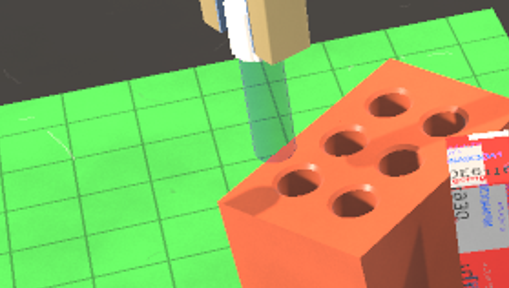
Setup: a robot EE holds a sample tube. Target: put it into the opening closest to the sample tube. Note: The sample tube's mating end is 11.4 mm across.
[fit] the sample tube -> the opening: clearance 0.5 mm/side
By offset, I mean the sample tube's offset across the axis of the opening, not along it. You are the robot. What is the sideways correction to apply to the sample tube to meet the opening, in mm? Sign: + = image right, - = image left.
+4 mm
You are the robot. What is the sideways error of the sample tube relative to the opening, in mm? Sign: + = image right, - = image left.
-4 mm
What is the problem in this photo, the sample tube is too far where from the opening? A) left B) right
A
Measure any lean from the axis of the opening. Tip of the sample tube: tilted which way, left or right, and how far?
4.3° to the left
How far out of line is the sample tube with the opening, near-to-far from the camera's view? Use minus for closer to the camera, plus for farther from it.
-1 mm
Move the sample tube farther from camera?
Yes
